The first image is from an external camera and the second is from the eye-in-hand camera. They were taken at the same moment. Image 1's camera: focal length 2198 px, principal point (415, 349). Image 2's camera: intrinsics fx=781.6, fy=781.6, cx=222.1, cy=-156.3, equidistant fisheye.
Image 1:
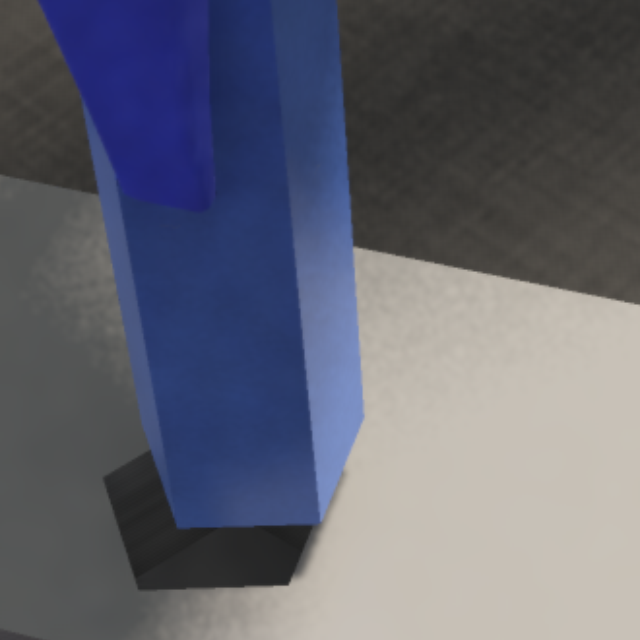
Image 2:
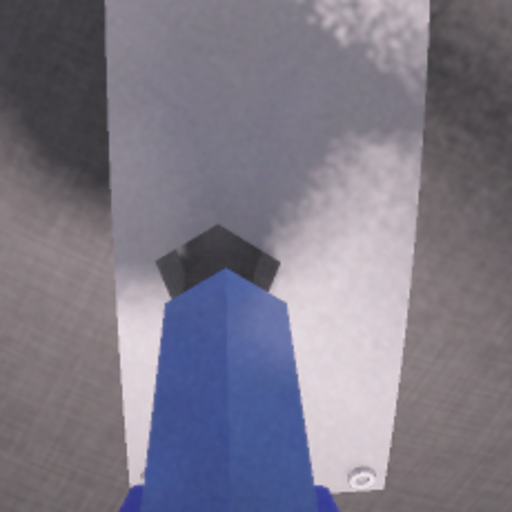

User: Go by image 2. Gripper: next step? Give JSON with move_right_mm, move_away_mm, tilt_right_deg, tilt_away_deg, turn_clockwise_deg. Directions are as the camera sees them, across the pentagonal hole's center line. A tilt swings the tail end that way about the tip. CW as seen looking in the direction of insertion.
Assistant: {"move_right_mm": -1.6, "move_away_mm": -3.8, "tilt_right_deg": -1, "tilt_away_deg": 0, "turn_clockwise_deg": 0}
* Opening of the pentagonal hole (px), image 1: (217, 504)
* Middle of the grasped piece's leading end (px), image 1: (252, 449)
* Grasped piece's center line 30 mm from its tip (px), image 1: (223, 228)
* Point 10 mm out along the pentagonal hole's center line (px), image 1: (207, 441)
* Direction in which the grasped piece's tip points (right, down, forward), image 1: [0.02, 0.66, 0.75]
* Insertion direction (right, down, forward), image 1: [0.03, 0.65, 0.76]
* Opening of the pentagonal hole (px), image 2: (218, 279)
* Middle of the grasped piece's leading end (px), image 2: (225, 319)
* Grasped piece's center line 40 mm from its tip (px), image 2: (228, 472)
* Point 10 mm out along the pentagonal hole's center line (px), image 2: (216, 307)
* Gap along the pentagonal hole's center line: 8.3 mm
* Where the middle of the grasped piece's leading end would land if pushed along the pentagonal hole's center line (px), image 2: (226, 295)
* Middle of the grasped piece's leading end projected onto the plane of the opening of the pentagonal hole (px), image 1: (259, 500)
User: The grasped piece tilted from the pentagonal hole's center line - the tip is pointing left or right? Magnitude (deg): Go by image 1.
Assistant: Left, 0.5°
